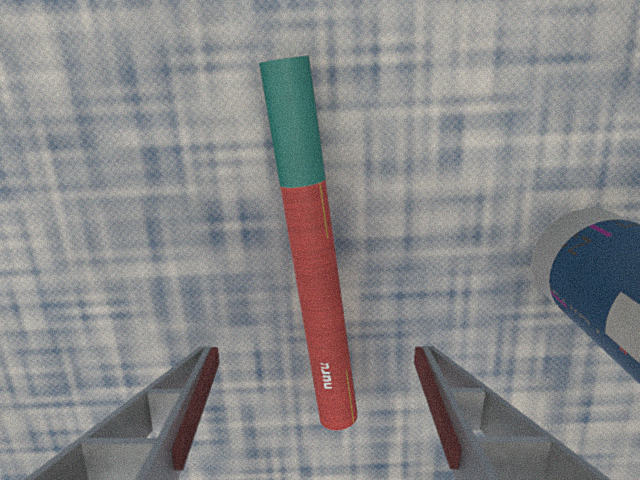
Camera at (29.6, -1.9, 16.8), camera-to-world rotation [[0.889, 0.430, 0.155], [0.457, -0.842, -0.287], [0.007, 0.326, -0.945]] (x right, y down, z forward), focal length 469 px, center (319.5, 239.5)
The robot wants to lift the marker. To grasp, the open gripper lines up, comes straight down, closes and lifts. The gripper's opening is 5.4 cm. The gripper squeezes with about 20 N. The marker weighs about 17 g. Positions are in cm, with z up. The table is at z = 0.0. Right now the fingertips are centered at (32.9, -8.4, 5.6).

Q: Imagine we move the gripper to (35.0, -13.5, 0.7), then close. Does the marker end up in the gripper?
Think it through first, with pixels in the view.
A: Open fingertips: (241, 405) and (371, 405)
Their height above the table: 0.7 cm
Way in: clear.
The fingers overlap it by 0.9 cm from their tips.
Width at the pads: 1.5 cm
Once gripped, the pads press on it head-on.
Weight: about 17 g
Center of mass: (314, 260), 6.5 cm horizontally from the middle of where it's gripped
The pads can hold that.
Answer: Yes

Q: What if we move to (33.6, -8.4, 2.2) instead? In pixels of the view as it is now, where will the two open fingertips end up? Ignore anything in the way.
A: (257, 309) and (412, 309)

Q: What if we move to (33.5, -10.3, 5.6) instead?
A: (214, 413) and (399, 413)
